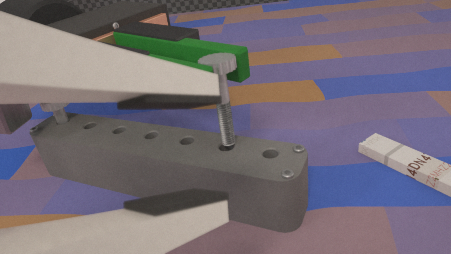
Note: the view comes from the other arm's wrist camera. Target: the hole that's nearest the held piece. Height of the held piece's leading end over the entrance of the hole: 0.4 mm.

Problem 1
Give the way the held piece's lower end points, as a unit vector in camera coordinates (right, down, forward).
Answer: [0.14, 0.88, 0.45]
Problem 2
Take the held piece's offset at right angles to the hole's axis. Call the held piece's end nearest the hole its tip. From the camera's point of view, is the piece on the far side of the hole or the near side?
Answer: The far side
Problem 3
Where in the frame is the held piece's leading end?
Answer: [228, 142]
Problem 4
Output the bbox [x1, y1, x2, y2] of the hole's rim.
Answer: [219, 141, 233, 150]
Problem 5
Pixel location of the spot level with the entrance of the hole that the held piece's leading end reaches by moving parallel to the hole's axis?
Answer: [228, 143]
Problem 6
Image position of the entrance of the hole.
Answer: [226, 146]
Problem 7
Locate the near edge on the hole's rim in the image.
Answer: [226, 150]
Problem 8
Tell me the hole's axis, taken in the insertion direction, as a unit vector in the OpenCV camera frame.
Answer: [0.14, 0.85, 0.51]
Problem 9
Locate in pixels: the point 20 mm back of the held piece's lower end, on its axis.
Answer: [224, 110]
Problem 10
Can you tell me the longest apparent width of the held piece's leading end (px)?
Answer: 13
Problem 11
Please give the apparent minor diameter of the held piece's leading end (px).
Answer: 7
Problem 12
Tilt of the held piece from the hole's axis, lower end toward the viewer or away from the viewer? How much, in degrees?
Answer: 4.3 deg toward
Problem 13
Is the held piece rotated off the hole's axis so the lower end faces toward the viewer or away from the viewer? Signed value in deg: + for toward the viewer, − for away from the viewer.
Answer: 4.3
